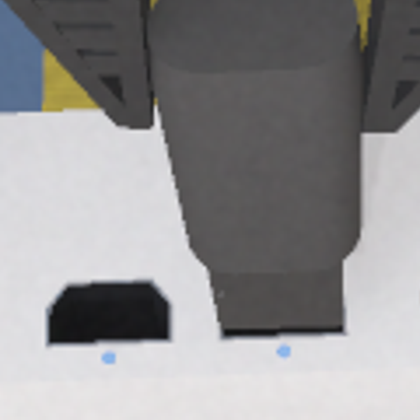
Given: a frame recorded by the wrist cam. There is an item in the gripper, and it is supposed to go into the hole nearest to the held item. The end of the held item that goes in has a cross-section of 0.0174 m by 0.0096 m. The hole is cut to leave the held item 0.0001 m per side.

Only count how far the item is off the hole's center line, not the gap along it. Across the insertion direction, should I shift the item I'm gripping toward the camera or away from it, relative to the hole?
I should shift it away from the camera.
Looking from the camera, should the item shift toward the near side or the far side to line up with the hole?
Far side
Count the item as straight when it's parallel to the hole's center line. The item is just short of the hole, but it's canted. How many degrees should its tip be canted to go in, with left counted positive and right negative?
+4°
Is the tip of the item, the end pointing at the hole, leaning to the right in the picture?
Yes
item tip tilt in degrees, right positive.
4
